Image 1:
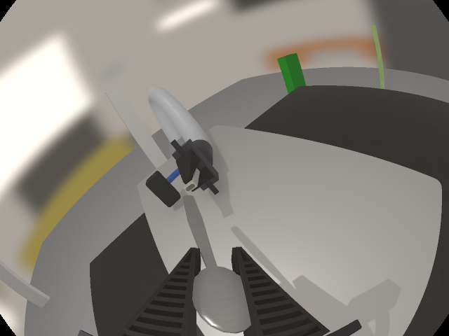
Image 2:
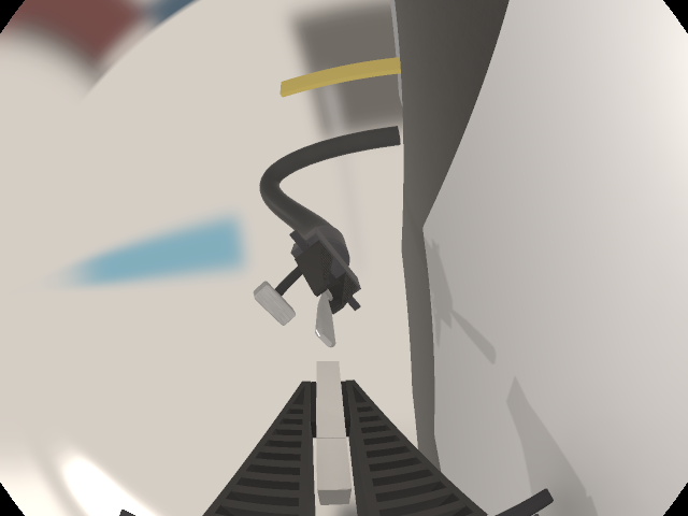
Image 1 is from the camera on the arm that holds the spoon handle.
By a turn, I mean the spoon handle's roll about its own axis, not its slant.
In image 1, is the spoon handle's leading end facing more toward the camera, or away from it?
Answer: Away

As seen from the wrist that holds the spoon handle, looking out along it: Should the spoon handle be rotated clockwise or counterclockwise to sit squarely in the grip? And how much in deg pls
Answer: 2° counterclockwise
